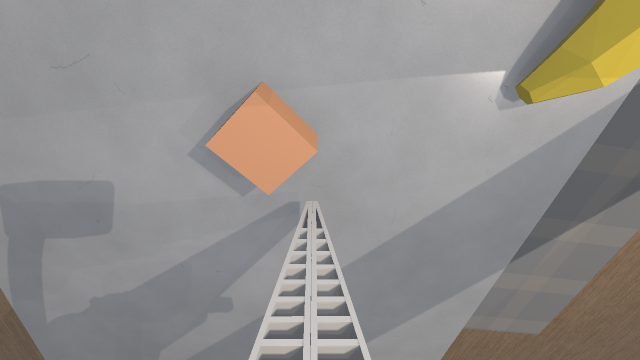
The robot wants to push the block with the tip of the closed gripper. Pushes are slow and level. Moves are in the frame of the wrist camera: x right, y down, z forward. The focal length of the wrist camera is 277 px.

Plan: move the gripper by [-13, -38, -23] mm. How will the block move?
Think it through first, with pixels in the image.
The push goes from [312, 212] to [282, 139].
In the image, it goes mostly up.
The center of mass is at [265, 139].
The push's line passes right of the center of mass.
Pushing up, right of the center of mass, turns it counterclockwise.
Answer: It slides, and turns counterclockwise by about 35° (seen from above).
